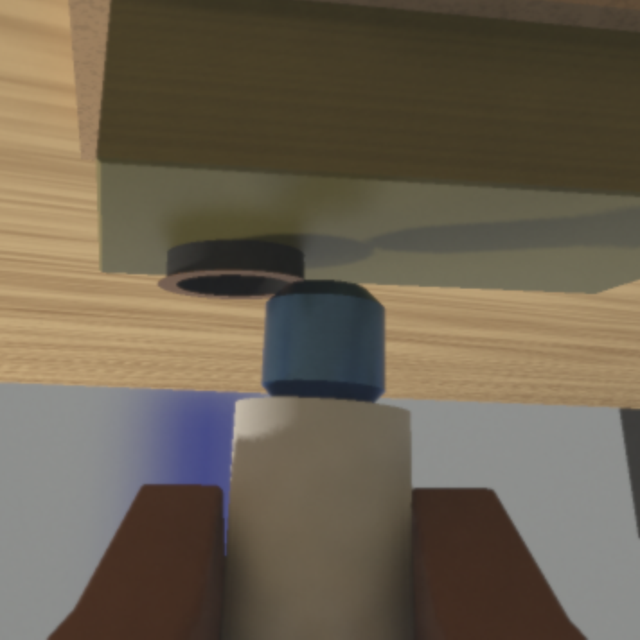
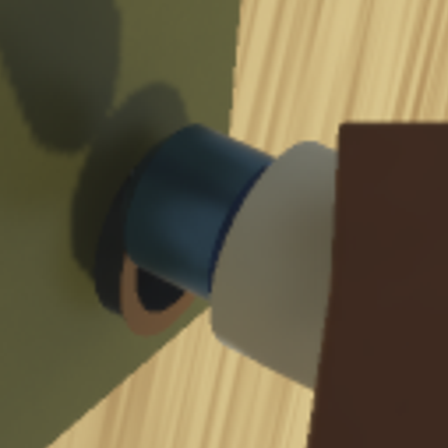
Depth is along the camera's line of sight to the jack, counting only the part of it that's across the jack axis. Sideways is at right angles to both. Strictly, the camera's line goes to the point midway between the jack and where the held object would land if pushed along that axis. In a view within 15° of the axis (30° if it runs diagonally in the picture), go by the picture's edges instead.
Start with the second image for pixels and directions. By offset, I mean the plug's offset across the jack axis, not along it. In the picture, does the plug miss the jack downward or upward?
It misses upward in the picture.
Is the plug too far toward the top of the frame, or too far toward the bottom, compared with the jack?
Too far toward the top
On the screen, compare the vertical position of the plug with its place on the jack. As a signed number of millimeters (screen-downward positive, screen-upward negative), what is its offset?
-4.0 mm
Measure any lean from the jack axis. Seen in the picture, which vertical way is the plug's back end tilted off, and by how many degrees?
Down, 4°
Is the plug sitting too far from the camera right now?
No
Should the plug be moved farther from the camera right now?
Yes
